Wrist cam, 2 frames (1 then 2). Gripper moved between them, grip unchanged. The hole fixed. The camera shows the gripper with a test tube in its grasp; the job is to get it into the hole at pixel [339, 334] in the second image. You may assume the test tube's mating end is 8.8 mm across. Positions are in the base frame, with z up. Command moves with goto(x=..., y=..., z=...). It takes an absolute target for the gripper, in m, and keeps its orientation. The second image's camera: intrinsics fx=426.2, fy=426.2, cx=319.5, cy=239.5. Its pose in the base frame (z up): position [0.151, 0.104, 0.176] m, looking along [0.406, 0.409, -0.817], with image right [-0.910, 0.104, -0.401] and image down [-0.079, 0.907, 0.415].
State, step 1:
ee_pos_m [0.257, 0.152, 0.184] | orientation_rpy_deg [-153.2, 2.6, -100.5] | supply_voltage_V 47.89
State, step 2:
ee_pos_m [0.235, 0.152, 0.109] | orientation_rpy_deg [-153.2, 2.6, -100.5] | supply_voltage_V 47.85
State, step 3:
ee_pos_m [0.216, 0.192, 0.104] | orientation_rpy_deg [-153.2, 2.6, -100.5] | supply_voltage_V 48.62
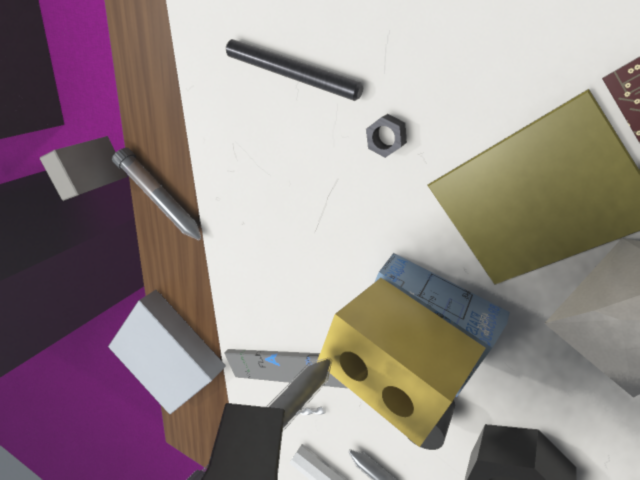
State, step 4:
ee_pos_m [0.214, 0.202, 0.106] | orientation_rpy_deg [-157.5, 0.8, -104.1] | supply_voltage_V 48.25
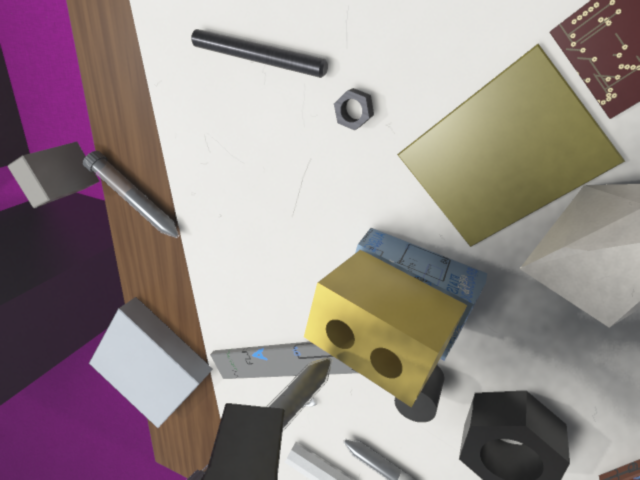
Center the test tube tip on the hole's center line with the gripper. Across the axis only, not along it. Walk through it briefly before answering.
Now at [0.214, 0.202, 0.106]
Move by [-0.003, -0.010, 0.000]
x: 0.214 - 0.003 = 0.211
y: 0.202 - 0.010 = 0.192
z: 0.106 + 0.000 = 0.106
=> goto(x=0.211, y=0.192, z=0.106)

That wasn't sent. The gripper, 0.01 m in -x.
goto(x=0.204, y=0.202, z=0.106)
